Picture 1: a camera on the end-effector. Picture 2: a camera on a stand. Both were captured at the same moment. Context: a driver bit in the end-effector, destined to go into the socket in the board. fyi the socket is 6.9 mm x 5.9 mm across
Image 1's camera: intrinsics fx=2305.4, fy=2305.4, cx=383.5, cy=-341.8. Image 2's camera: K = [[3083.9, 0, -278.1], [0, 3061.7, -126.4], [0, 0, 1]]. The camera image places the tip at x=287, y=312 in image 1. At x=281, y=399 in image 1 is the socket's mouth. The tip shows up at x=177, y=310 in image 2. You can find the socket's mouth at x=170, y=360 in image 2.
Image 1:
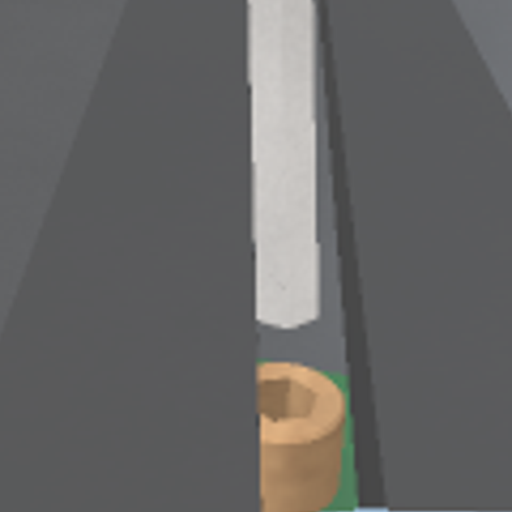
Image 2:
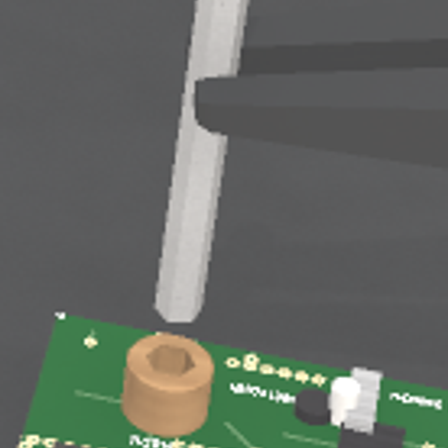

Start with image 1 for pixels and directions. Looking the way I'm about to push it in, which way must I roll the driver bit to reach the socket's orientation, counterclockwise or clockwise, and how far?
Clockwise, 14°.
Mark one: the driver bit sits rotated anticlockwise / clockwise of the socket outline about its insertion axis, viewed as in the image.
anticlockwise
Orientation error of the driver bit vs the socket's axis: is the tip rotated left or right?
right
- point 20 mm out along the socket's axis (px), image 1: x=298, y=204
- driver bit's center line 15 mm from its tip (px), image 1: x=283, y=162
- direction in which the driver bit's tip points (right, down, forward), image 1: [0.01, 0.95, 0.30]
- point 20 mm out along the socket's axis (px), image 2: x=186, y=245
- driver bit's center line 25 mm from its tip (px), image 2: x=197, y=172
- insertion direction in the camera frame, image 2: [-0.03, 0.85, 0.53]
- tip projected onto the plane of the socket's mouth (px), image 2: x=170, y=361
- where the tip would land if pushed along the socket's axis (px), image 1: x=280, y=398
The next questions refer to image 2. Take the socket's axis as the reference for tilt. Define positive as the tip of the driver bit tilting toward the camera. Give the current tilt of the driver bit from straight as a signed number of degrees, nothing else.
-5
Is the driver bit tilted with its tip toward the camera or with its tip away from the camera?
It's tilted 5° with its tip away from the camera.
